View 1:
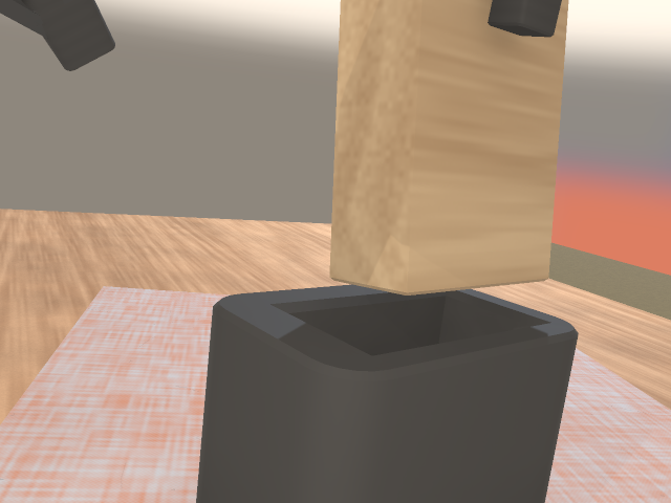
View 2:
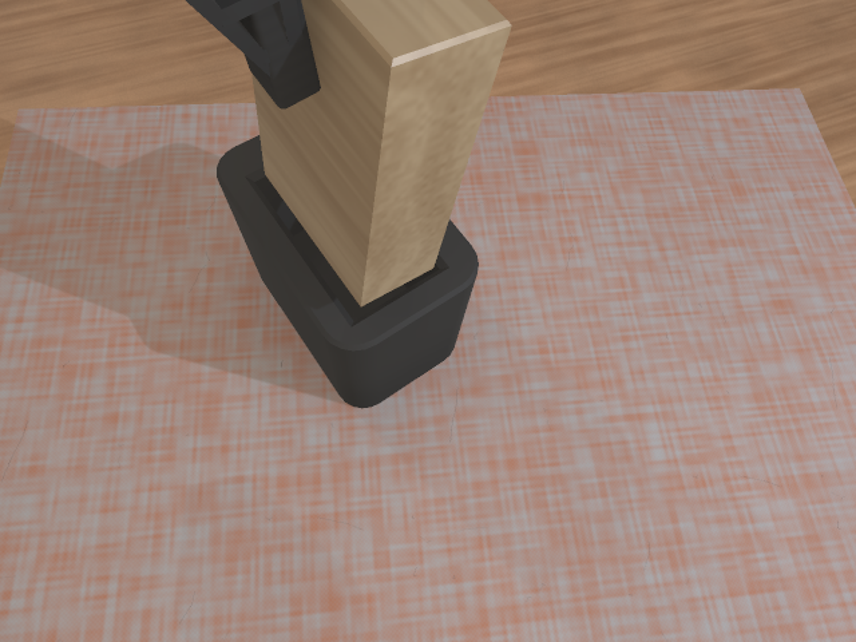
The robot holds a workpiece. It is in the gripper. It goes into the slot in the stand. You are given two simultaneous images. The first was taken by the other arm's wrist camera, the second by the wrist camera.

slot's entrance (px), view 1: (417, 313)
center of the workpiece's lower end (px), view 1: (444, 280)
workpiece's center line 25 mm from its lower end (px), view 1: (450, 176)
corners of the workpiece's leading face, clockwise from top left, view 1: (334, 280), (471, 270), (544, 281), (406, 295)
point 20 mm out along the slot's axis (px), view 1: (429, 232)
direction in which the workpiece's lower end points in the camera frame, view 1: [-0.04, 0.99, 0.09]
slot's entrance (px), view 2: (344, 220)
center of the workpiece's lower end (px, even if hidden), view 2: (347, 221)
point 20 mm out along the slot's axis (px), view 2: (339, 180)
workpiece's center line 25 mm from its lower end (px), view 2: (351, 161)
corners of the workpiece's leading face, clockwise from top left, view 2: (268, 176), (335, 149), (429, 268), (361, 304)
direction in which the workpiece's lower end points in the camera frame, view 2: [-0.16, 0.45, 0.88]
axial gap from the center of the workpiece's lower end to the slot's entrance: 8.4 mm
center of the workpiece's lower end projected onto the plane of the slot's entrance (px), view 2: (349, 237)
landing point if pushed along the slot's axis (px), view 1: (439, 314)
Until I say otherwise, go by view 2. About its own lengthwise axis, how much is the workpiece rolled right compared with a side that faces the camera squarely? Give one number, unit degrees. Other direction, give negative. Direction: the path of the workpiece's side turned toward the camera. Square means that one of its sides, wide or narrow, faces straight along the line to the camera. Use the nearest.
35
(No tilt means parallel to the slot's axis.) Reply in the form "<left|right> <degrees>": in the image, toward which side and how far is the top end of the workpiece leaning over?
right 6
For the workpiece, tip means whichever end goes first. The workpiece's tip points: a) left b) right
a
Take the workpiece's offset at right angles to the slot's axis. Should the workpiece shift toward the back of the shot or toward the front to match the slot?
Toward the back
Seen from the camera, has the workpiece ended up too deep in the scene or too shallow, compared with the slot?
Too shallow
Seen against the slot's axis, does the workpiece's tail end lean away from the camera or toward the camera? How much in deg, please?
3° away
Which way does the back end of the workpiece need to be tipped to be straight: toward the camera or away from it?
The back end needs to be tipped toward the camera.
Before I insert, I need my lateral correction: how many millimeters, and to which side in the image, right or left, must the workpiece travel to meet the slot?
0.8 mm, left
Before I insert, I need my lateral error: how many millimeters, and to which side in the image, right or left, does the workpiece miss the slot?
0.8 mm, right
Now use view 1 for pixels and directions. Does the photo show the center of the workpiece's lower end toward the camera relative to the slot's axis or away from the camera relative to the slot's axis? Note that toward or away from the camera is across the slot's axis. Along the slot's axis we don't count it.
away
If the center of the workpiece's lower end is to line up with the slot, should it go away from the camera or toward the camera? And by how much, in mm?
3.2 mm toward
